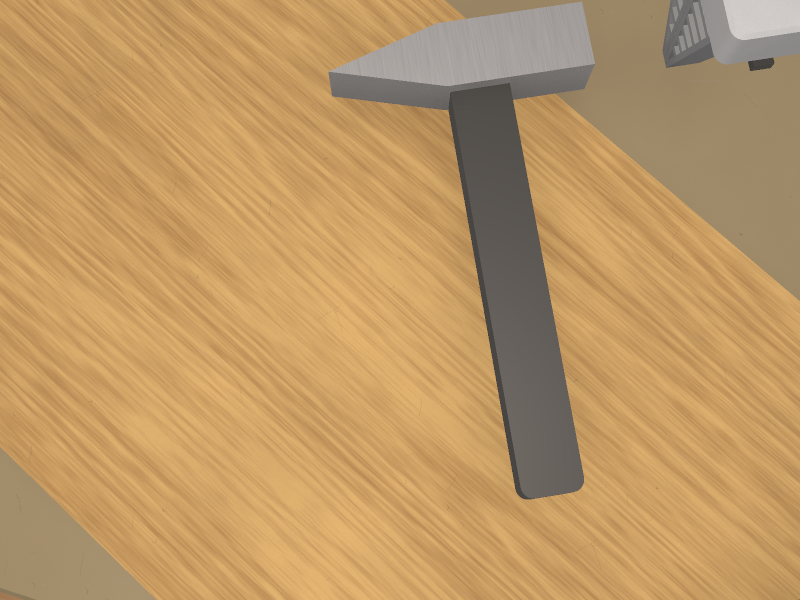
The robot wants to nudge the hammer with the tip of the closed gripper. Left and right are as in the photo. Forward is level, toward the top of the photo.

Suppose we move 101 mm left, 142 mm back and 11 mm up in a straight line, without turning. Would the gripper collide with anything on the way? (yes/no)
yes
